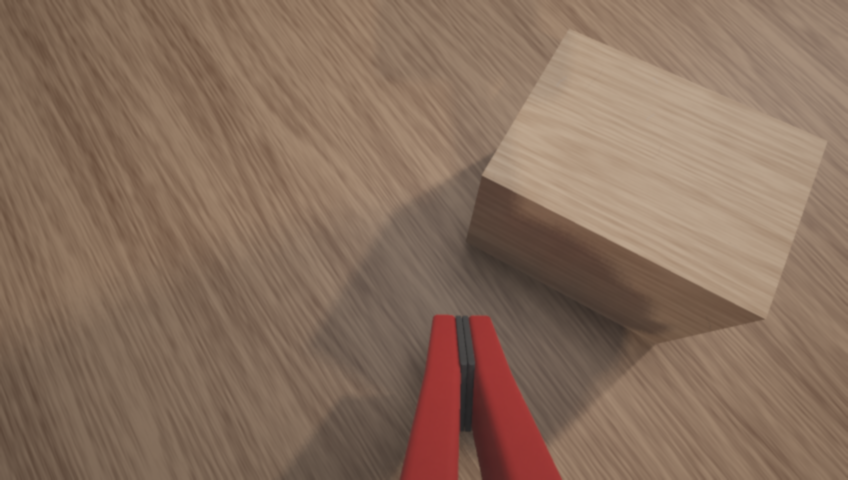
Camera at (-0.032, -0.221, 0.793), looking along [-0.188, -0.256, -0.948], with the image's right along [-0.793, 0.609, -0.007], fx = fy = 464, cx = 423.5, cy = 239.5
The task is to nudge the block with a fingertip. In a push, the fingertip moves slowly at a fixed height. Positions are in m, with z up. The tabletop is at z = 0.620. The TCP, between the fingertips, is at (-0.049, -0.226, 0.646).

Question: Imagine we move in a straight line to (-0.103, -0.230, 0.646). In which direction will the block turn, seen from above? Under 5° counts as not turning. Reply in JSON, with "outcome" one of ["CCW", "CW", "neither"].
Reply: {"outcome": "neither"}

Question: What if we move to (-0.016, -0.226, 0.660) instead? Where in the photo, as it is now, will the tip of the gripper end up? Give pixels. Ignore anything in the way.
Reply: (367, 417)

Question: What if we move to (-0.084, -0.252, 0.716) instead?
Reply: (543, 89)

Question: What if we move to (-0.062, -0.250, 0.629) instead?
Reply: (443, 274)
